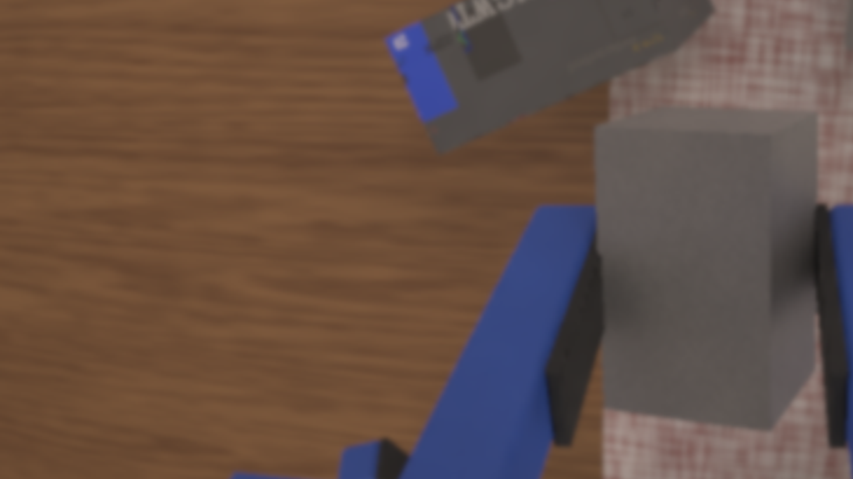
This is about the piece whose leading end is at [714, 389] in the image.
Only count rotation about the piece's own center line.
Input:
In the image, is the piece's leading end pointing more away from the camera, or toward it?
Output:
away
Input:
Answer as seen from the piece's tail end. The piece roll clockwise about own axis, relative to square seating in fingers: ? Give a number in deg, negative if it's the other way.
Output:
16
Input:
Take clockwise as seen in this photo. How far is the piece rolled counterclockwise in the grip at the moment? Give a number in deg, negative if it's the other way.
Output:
-16
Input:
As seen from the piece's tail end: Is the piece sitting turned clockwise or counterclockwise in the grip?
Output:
clockwise
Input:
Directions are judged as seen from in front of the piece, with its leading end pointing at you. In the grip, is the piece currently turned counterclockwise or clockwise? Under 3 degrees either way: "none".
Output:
counterclockwise
